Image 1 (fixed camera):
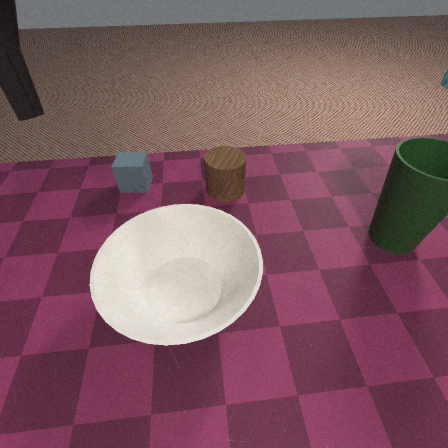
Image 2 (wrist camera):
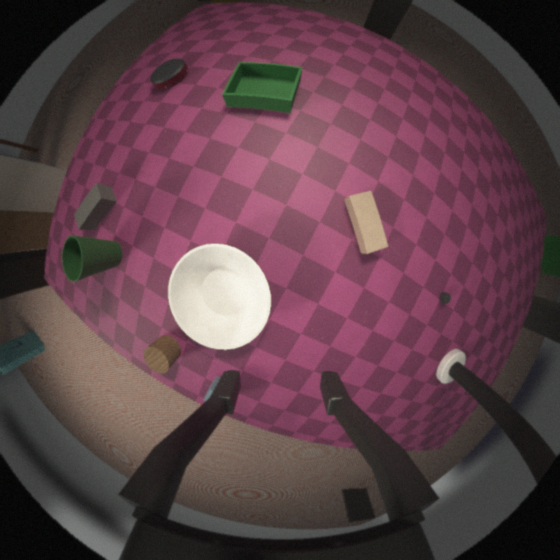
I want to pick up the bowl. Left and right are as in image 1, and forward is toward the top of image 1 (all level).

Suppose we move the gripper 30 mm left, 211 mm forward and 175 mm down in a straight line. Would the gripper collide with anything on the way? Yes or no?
Yes
